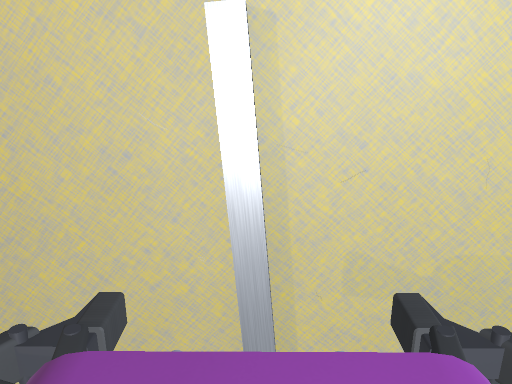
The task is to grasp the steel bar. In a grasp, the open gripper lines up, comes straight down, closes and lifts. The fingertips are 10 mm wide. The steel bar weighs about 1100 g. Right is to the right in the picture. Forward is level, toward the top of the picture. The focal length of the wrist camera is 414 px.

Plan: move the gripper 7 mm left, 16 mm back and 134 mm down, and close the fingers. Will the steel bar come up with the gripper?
Yes.
